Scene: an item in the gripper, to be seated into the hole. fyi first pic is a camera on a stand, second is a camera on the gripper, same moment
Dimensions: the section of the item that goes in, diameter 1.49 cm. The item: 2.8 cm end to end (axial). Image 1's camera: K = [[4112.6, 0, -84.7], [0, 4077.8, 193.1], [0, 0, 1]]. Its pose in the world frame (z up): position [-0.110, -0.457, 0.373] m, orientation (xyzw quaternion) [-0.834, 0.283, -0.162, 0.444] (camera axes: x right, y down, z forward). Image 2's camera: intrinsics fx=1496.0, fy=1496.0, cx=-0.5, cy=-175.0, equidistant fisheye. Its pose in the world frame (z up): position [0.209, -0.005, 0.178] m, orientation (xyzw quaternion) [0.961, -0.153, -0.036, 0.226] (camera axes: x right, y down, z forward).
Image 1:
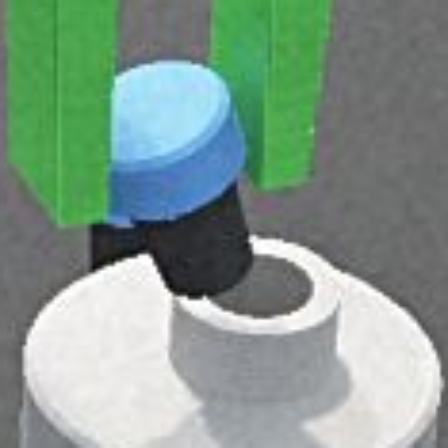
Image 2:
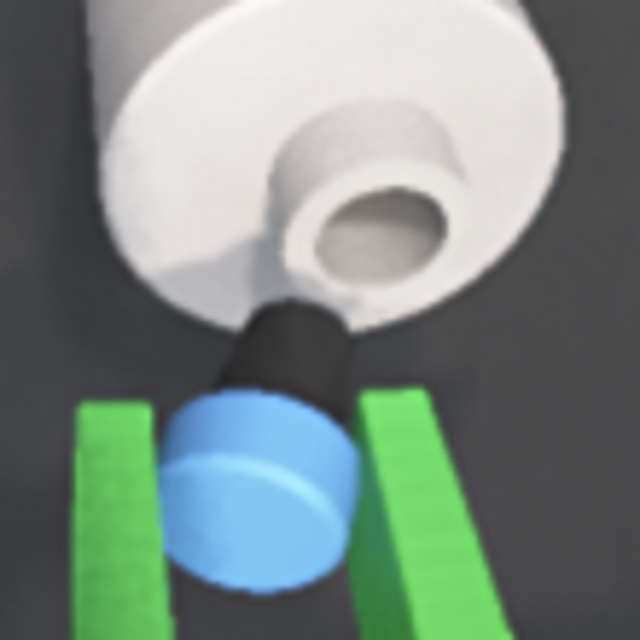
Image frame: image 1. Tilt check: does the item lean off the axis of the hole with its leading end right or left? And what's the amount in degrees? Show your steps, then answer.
Leading end at (207, 265)
20 mm back along its center line: (166, 157)
If it were straight, that would be at (216, 140)
The difference has a component of 48.8 px left
At about 7.7 px/mm, that's 48.8 / 7.7 = 6.3 mm
Its rear end leans asin(6.3 / 20) = 18° that way, so its leading end points right
Final answer: Right, 18°
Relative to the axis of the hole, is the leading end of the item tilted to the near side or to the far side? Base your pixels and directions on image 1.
Far side
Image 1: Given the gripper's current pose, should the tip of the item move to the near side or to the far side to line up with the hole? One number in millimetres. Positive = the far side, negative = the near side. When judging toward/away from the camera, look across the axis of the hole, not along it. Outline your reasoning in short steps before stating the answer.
Image 1: leading end at (207, 265), hole at (256, 285)
Image 2: leading end at (299, 340), hole at (382, 239)
Let g be the gap along the axis, d the offset away from image 1's camera, and s the offset to the right in image 1
s ≈ -6.8 mm
In image 1 it looks 2.1 mm out along the axis: 0.82 g + 0.57 d = 2.1
In image 2 it looks 8.1 mm out along the axis: 0.7 g - 0.49 d + 0.52 s = 8.1
Solving: g = 9.6 mm, d = -10.1 mm
Final answer: 10.1
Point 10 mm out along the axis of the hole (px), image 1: (261, 224)
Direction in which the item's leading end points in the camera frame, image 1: [0.31, 0.72, 0.62]
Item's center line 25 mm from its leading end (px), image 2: (246, 508)
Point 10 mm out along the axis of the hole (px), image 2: (400, 299)
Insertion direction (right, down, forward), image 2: [0.00, -0.45, 0.90]
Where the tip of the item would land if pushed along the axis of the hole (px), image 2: (286, 281)
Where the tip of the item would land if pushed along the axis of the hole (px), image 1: (203, 323)
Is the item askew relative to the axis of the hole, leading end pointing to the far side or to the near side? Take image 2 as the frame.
Far side
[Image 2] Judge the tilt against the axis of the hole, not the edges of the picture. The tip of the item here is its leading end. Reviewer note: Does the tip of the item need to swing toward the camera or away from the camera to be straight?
The tip needs to swing 7° toward the camera.
